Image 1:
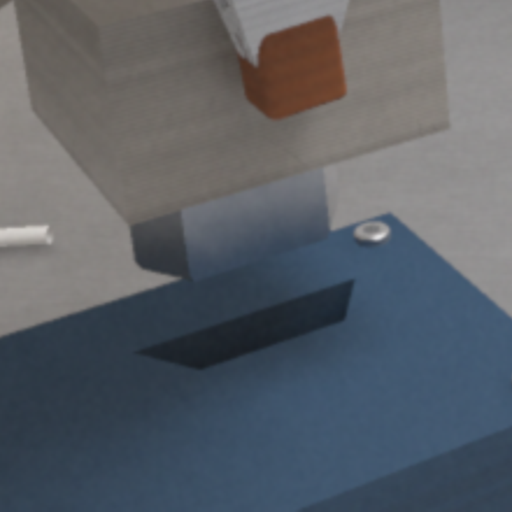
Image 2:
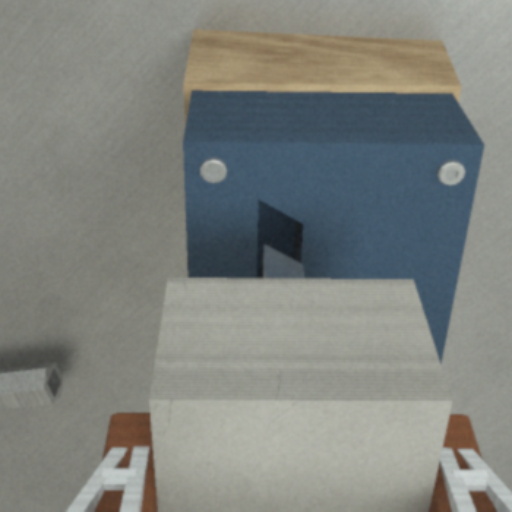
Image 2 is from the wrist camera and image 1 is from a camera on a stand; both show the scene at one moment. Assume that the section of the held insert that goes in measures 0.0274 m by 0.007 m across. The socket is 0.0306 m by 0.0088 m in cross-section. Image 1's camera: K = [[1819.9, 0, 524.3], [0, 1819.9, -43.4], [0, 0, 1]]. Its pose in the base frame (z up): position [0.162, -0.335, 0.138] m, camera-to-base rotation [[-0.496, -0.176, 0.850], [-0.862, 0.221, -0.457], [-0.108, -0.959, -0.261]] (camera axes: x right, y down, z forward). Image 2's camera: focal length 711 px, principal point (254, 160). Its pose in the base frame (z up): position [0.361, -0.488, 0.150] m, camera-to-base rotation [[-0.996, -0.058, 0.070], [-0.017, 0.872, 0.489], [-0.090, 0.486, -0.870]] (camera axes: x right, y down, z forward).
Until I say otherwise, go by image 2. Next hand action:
It's lined up and straight, so slide it straight in.
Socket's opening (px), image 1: (260, 329)
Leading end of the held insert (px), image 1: (251, 249)
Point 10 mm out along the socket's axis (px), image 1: (251, 259)
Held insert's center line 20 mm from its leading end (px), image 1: (233, 102)
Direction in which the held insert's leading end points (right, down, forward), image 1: [0.06, 0.94, 0.34]
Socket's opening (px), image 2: (278, 264)
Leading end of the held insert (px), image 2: (281, 301)
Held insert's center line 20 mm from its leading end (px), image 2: (286, 384)
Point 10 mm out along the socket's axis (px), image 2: (281, 297)
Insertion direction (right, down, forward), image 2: [-0.01, -0.49, 0.87]
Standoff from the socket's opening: 11.4 mm
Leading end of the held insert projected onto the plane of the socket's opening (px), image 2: (278, 263)
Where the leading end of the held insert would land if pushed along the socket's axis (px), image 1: (261, 329)
